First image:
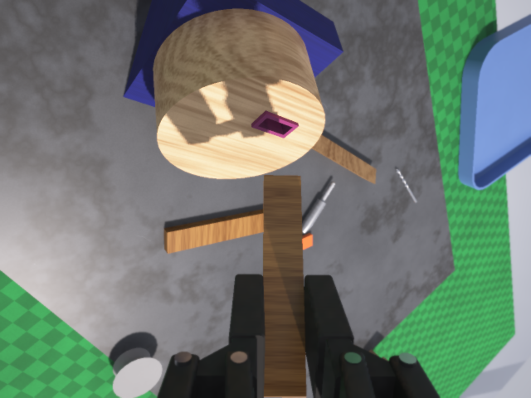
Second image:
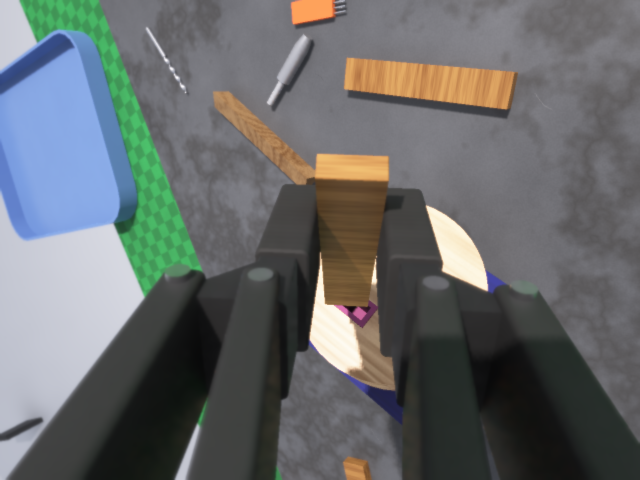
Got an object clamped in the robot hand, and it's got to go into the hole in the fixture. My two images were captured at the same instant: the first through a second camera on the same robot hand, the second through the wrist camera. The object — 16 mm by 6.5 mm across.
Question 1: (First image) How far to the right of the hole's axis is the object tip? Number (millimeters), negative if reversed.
-2
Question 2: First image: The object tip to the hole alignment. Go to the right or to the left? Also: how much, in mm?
2 mm right
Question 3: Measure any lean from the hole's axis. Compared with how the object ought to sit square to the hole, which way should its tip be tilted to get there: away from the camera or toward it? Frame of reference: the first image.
Away from the camera
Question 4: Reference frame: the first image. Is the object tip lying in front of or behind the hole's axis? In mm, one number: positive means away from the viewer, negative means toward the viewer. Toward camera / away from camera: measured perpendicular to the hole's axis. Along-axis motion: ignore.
-6
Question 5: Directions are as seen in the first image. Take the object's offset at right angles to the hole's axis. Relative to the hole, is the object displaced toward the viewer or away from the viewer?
Toward the viewer
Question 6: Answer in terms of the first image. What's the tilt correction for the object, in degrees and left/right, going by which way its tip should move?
10° left
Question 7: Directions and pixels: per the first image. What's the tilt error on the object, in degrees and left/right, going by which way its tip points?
10° right
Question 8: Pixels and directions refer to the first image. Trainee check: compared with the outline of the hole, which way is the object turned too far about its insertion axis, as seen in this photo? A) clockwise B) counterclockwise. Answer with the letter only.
B
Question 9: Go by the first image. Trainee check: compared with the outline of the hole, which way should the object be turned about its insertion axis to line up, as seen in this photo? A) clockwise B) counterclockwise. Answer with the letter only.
A
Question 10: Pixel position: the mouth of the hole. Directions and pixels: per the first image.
[275, 126]
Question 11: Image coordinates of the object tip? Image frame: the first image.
[281, 178]
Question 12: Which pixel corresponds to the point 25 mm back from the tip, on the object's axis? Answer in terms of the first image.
[282, 232]
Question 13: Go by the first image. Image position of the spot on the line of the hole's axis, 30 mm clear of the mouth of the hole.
[287, 180]
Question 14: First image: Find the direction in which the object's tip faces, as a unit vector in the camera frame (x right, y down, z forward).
[0.01, -0.94, 0.35]
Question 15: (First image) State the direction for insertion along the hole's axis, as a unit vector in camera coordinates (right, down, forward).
[-0.16, -0.89, 0.43]
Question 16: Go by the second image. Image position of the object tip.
[346, 297]
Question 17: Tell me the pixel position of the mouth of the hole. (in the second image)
[351, 302]
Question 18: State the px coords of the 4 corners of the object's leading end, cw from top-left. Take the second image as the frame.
[325, 288], [368, 290], [367, 307], [324, 304]
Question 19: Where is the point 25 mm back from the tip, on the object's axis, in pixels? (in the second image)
[347, 272]
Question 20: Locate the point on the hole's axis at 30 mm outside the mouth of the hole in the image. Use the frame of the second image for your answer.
[340, 285]
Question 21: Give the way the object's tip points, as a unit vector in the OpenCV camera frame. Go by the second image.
[0.03, 0.43, 0.90]
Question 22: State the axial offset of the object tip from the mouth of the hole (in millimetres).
31
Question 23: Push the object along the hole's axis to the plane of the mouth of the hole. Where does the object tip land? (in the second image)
[357, 314]
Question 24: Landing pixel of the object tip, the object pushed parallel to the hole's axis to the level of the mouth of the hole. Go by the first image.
[270, 120]
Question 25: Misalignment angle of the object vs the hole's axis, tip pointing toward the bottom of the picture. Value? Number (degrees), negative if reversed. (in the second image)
5
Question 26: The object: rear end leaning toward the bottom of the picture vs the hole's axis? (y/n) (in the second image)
no
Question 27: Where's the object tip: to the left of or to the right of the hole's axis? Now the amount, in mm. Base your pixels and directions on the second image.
3 mm right
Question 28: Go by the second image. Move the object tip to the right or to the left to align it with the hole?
left
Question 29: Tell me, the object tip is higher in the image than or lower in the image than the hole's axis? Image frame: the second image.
lower
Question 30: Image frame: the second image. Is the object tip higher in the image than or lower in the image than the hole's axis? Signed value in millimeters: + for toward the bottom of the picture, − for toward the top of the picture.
5
